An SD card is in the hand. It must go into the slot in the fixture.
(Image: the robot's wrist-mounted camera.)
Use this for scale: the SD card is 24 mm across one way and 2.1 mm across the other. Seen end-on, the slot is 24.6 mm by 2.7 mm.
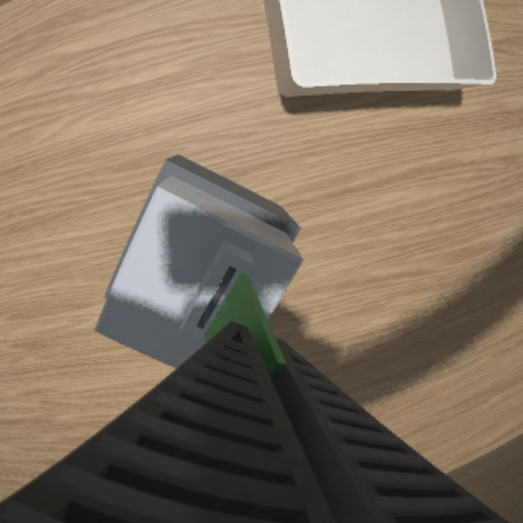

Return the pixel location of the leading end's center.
(224, 306)
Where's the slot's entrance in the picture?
(215, 298)
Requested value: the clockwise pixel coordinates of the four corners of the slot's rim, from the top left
(229, 265), (237, 269), (203, 329), (195, 326)
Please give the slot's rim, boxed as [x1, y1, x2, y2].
[195, 265, 237, 329]
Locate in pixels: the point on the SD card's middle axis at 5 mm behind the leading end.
(228, 318)
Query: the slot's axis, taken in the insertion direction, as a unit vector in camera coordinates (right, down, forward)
[0.00, -0.22, 0.97]
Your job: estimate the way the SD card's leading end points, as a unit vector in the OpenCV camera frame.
[-0.18, -0.46, 0.87]
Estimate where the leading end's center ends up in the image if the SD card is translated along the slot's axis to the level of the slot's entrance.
(223, 284)
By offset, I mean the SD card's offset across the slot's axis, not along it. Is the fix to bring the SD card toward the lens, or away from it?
Away from the lens, 5.2 mm.
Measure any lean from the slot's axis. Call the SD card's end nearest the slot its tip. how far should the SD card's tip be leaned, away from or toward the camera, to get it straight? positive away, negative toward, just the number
+15°
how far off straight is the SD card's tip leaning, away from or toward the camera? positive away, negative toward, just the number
-15°
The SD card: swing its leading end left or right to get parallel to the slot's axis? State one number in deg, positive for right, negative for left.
10
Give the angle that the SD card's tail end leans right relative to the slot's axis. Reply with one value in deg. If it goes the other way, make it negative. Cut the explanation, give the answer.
10
